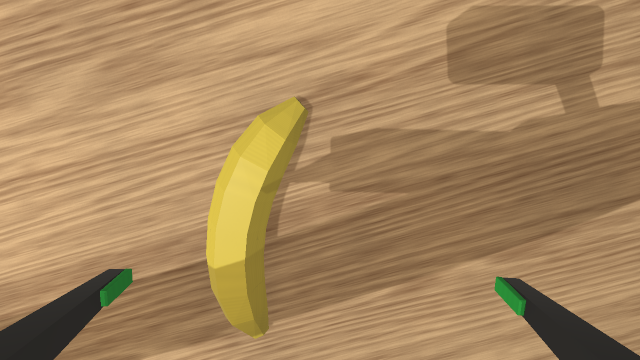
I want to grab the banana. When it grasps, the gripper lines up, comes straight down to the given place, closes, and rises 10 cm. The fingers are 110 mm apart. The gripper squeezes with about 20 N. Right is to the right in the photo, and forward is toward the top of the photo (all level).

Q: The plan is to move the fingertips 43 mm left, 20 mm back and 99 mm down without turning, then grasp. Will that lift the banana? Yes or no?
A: Yes

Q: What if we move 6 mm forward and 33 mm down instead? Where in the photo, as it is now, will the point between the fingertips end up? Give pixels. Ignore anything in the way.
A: (315, 225)

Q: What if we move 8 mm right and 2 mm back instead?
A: (340, 286)

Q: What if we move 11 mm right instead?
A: (350, 279)

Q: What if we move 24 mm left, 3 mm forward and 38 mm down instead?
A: (254, 230)

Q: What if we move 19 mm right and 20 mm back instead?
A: (374, 337)

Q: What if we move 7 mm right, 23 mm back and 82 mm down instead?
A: (328, 249)

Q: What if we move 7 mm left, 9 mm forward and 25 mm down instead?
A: (295, 224)
